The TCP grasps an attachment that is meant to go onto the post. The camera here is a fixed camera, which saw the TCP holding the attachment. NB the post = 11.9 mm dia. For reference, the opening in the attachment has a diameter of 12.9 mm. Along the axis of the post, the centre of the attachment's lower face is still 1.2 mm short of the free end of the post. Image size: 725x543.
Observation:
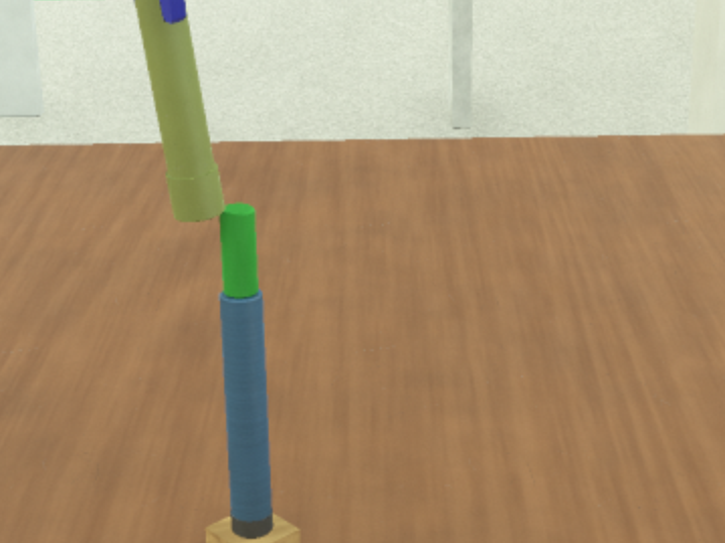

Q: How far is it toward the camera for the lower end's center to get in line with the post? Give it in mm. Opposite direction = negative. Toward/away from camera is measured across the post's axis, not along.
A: -6

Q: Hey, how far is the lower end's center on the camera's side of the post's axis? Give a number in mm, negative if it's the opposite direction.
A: 6

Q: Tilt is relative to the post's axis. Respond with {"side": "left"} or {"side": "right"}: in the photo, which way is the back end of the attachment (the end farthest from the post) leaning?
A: {"side": "left"}
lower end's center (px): [199, 212]
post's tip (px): [236, 208]
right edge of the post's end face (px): [252, 207]
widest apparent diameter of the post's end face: 32 px
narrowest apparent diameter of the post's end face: 10 px
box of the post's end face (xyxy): [221, 203, 252, 213]
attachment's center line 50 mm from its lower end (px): [171, 65]
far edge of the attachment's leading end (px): [199, 203]
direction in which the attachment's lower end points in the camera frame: [0.15, 0.92, 0.37]
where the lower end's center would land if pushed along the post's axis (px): [199, 215]
